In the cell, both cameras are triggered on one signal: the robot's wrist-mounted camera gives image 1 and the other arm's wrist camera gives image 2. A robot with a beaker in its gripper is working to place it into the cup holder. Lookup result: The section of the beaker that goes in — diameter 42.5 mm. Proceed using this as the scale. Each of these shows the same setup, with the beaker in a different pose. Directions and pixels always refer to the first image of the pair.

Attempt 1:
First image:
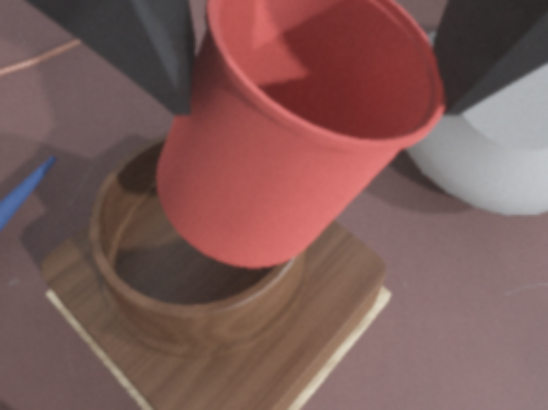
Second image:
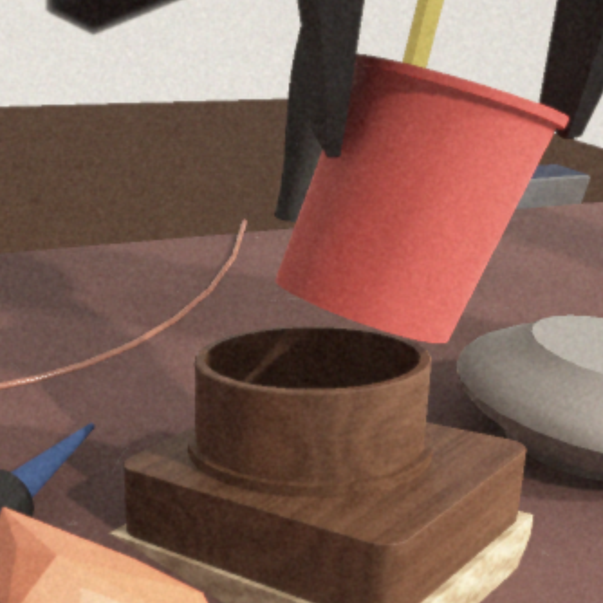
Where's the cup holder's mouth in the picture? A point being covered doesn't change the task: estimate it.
(201, 208)
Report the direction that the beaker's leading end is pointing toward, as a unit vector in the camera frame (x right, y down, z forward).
[-0.41, 0.61, 0.67]

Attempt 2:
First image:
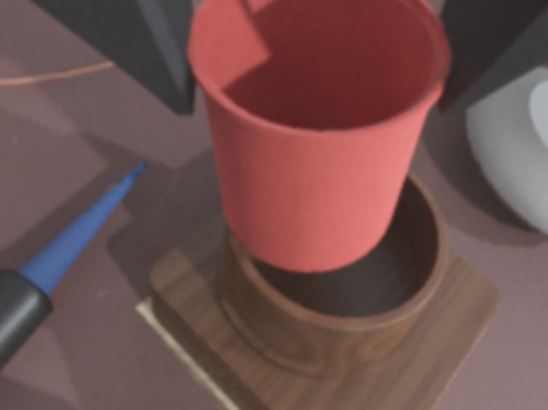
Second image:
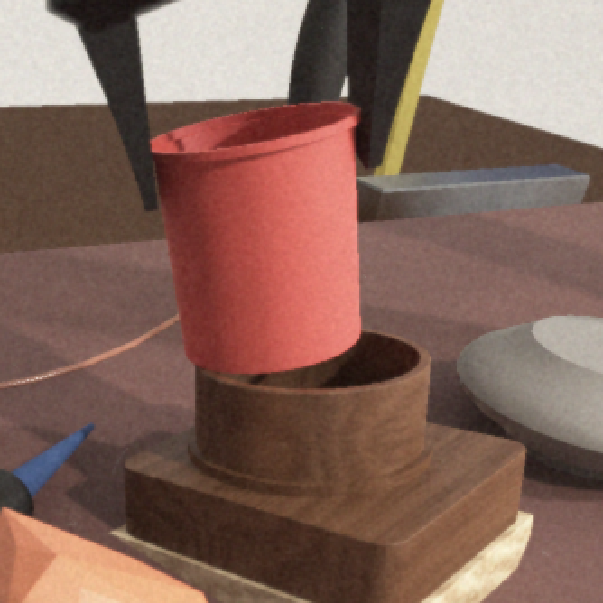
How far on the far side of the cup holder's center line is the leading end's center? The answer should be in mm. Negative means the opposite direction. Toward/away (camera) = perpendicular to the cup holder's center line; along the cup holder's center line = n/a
+2.9
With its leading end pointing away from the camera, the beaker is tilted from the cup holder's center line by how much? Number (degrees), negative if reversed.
+5
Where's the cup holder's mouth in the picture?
(340, 219)
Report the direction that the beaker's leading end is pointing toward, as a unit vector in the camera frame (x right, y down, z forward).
[-0.06, 0.67, 0.74]

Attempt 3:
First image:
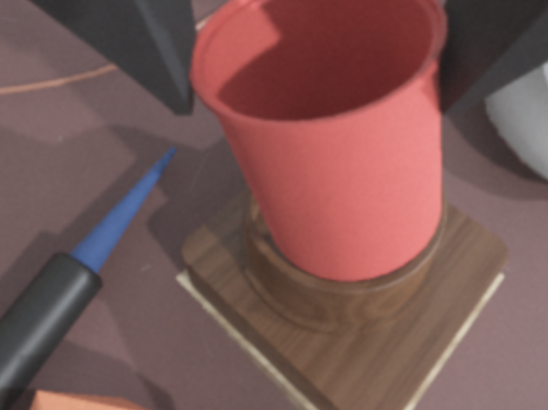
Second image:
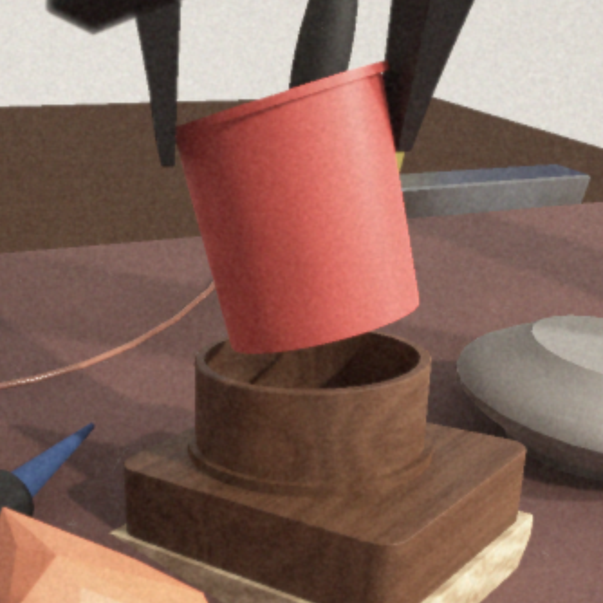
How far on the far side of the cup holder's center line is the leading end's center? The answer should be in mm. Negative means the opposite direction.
-8.7
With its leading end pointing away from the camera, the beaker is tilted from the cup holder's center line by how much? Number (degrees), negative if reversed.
-4
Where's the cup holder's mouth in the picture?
(344, 192)
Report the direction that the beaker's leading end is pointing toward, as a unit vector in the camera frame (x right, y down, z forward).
[0.18, 0.72, 0.68]

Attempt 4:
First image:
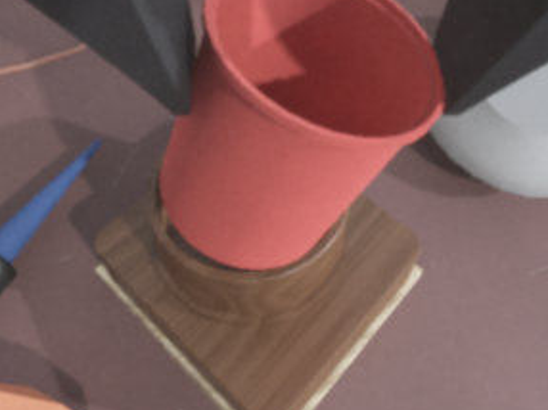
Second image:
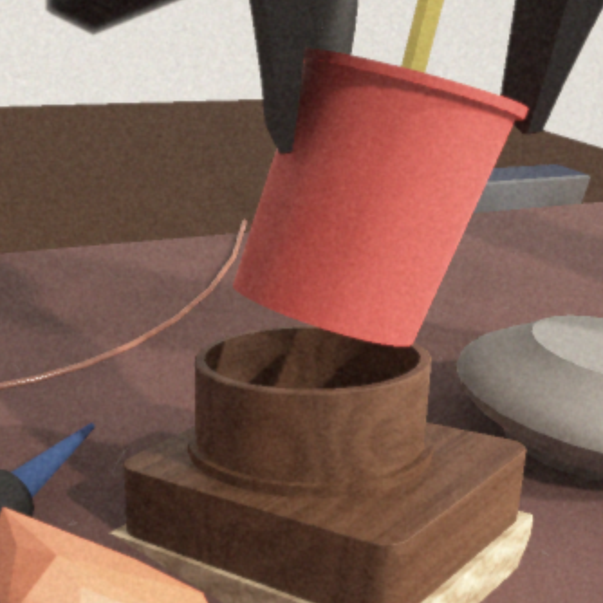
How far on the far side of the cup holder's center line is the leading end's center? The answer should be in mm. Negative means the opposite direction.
-9.3
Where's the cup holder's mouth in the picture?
(250, 184)
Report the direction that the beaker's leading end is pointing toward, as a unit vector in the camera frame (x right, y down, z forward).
[-0.39, 0.63, 0.67]

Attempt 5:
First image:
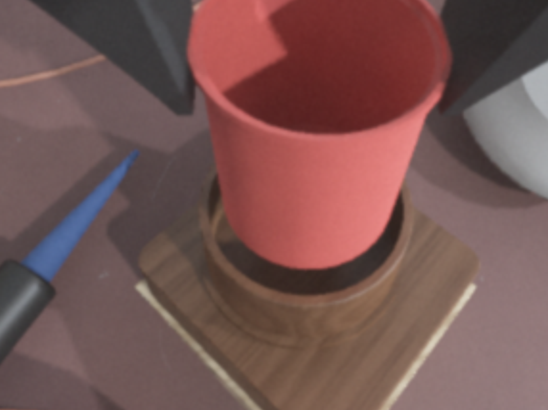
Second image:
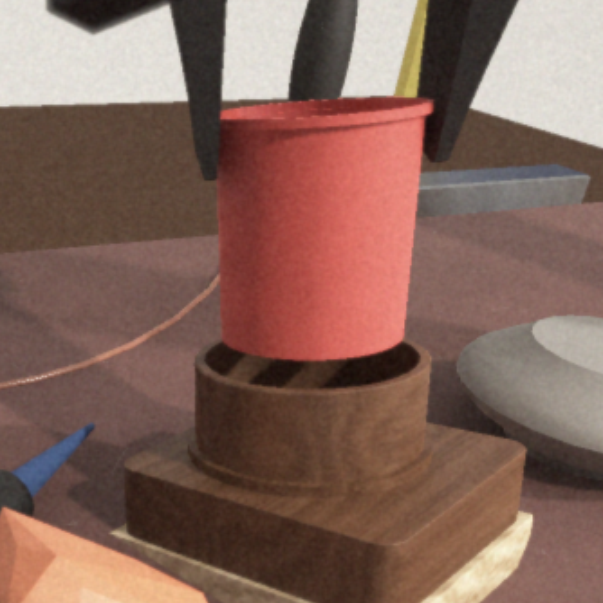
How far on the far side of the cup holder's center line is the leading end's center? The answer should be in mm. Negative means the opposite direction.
0.0
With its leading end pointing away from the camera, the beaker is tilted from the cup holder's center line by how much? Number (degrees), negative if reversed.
0
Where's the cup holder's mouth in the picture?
(306, 200)
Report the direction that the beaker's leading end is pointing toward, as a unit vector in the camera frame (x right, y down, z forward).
[-0.06, 0.65, 0.76]

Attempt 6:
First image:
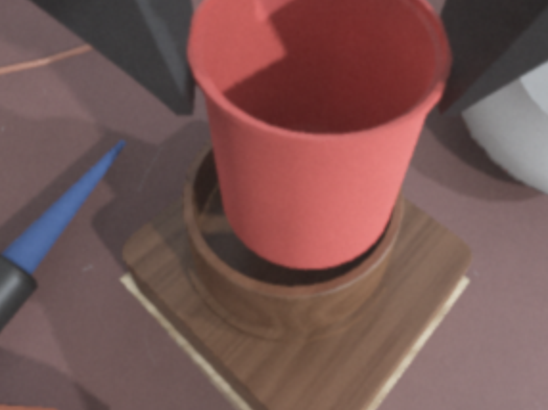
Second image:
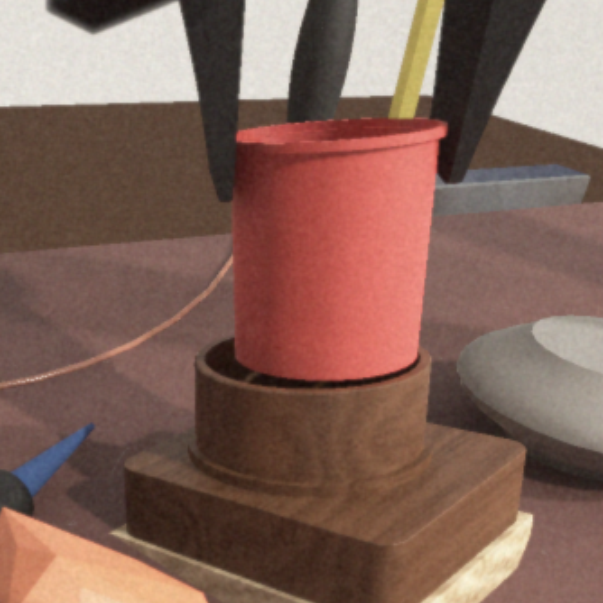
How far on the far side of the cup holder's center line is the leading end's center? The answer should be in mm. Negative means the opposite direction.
+0.1
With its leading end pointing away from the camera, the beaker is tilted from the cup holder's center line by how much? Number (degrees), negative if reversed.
0
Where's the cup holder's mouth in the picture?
(294, 189)
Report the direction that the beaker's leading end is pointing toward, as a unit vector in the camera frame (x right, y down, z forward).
[-0.06, 0.65, 0.76]
